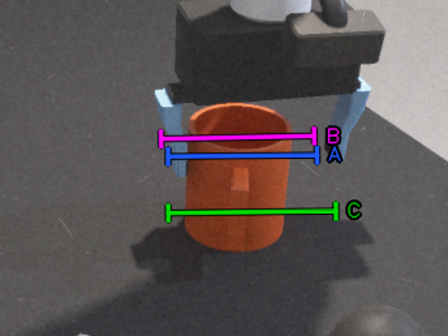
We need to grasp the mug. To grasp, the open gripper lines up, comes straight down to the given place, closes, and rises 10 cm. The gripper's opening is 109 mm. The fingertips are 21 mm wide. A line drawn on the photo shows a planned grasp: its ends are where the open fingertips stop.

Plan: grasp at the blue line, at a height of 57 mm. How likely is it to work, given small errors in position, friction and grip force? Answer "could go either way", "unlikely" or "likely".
likely
